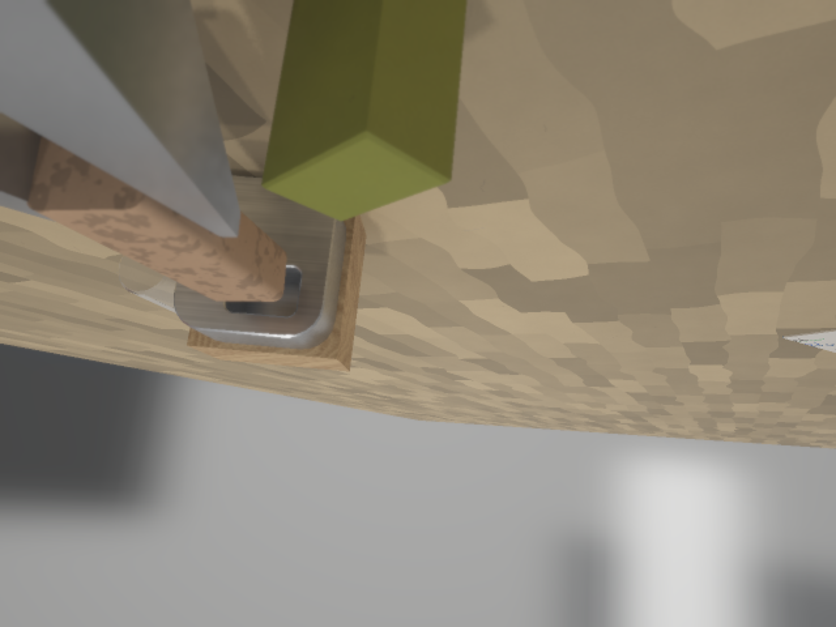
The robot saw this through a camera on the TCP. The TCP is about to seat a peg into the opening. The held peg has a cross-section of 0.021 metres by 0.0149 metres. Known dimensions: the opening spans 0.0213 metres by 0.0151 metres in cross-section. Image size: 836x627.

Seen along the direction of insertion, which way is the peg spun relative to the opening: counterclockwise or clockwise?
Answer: It's spun counterclockwise.
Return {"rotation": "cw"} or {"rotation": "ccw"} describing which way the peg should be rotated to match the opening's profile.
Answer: {"rotation": "cw"}
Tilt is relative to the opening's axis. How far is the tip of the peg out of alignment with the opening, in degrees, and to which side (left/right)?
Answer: 6 degrees, right
